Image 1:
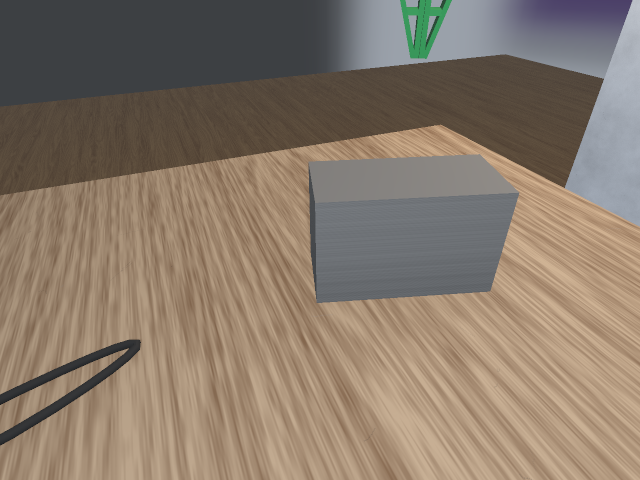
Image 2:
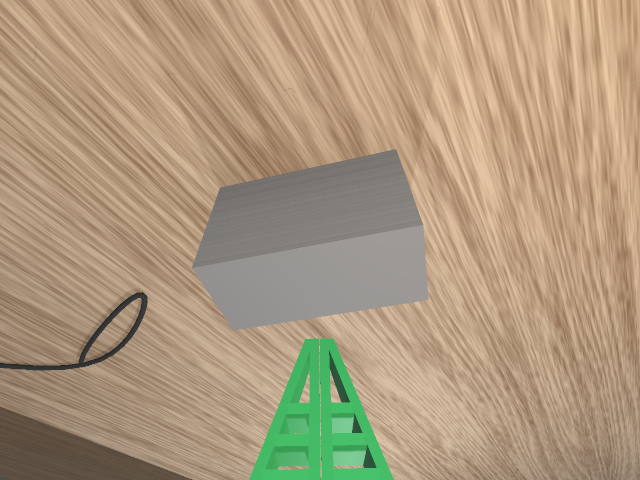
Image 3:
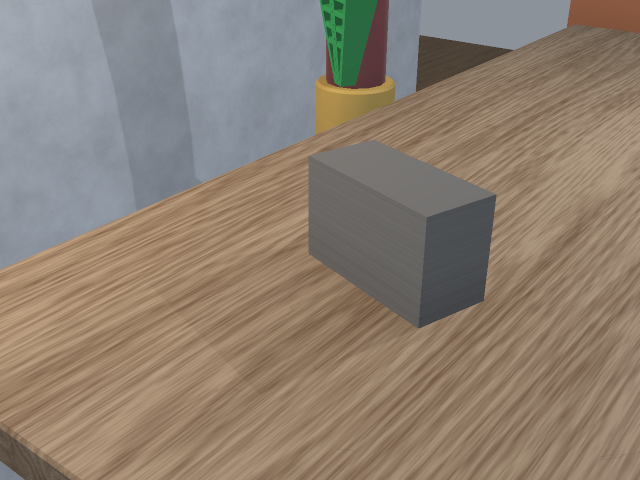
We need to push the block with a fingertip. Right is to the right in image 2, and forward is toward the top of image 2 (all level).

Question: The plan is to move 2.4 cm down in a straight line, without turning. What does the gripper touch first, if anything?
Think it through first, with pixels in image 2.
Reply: Path of the gripper's tip: (319, 346) to (318, 292)
Height above the table: 13.3 cm to 10.9 cm
Nothing is in the way.
Answer: Nothing
